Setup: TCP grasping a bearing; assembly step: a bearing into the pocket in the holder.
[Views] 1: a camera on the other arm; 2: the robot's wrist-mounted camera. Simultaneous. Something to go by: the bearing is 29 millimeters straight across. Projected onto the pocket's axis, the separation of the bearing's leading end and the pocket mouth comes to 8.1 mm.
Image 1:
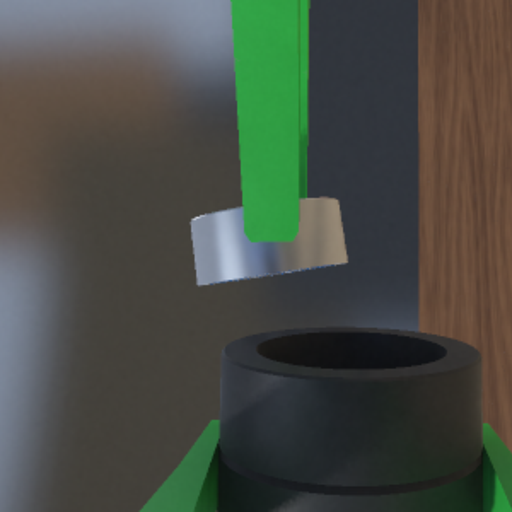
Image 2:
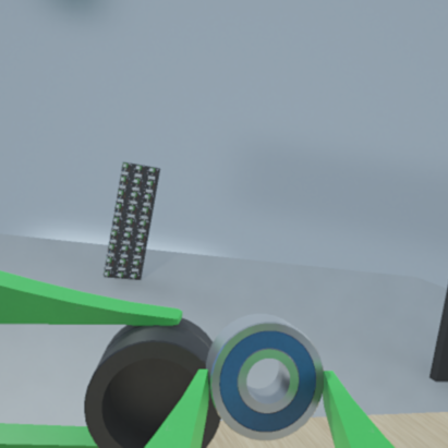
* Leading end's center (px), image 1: (273, 274)
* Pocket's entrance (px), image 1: (351, 348)
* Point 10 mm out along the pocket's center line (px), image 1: (351, 282)
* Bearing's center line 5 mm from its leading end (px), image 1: (270, 248)
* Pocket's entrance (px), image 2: (153, 407)
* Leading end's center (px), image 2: (258, 367)
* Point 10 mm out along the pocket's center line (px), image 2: (149, 427)
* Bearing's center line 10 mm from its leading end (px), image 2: (266, 378)
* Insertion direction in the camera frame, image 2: [-0.06, -0.09, 0.99]
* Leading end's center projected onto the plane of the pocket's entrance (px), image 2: (256, 355)
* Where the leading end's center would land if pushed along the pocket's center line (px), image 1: (272, 317)
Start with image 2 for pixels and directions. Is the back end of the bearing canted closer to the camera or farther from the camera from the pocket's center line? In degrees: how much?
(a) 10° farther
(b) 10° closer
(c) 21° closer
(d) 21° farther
b
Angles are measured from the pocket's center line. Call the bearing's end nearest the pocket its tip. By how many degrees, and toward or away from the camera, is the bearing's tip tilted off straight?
10 degrees, away from the camera.
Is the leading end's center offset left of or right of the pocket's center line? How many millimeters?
29.1 mm right
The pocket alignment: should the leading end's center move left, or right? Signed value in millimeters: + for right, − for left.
-29.1
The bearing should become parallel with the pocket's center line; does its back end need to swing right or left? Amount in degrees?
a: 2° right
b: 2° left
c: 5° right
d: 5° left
d
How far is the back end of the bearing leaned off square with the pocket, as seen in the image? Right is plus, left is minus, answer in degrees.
5°
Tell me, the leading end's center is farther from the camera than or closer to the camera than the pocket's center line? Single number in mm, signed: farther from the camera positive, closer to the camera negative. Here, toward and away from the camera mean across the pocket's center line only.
-15.5
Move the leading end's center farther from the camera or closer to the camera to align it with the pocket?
Farther
